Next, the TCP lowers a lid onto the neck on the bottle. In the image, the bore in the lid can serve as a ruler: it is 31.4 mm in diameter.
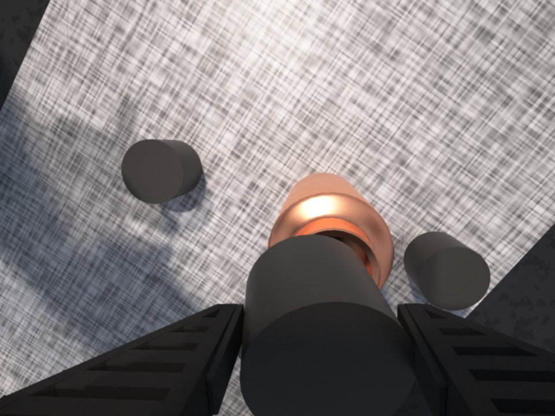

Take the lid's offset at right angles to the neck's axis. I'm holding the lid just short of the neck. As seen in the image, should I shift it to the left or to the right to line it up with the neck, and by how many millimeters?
To the right, 7.6 mm
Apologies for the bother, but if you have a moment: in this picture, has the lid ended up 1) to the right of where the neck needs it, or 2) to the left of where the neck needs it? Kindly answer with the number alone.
2
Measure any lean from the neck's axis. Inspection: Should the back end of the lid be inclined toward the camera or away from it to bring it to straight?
The back end should be inclined 9° toward the camera.
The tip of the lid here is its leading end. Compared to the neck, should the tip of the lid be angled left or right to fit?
Right.
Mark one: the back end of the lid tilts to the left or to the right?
right
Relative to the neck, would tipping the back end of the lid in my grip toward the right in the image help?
No
